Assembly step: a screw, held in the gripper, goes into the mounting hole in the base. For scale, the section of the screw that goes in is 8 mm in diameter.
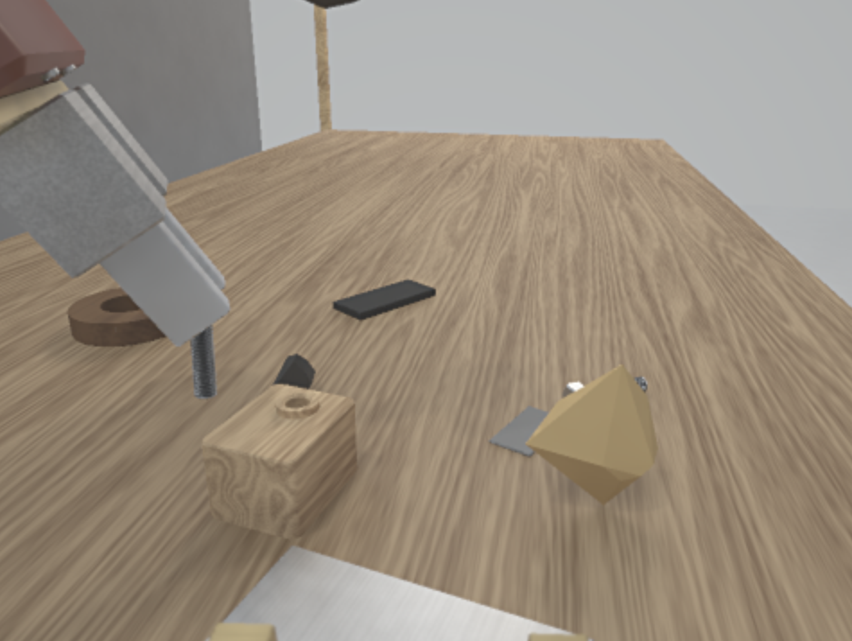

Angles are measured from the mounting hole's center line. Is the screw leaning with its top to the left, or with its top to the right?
Top to the right

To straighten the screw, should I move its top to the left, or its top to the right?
Top to the left

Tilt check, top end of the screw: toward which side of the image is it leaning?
Right

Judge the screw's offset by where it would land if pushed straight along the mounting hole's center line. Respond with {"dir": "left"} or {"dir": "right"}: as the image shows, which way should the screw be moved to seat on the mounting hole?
{"dir": "right"}

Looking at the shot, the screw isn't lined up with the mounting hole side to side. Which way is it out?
Left

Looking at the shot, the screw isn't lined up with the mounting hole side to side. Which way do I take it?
Right
